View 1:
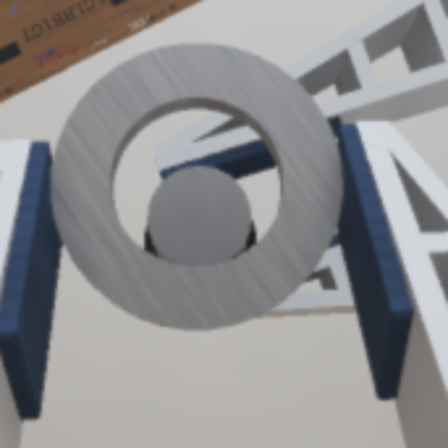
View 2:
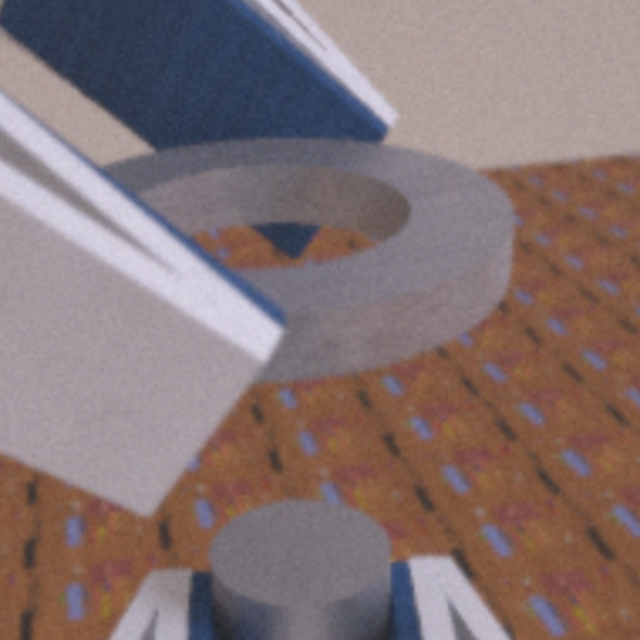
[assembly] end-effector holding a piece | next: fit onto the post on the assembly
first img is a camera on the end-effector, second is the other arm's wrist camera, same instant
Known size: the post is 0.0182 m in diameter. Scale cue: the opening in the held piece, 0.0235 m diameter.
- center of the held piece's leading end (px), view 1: [197, 189]
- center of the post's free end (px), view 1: [199, 216]
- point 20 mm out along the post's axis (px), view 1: [198, 188]
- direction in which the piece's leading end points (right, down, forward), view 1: [0.00, 0.20, 0.98]
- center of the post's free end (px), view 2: [300, 549]
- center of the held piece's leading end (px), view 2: [266, 273]
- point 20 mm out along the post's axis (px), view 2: [292, 362]
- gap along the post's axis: 27.6 mm
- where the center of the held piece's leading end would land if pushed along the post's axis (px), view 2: [281, 546]
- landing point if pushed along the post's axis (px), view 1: [199, 228]
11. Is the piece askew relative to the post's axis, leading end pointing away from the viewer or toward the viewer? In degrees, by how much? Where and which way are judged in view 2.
0°
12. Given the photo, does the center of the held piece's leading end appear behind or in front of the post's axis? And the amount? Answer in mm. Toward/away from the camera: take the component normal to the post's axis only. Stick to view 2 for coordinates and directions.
0.6 mm behind
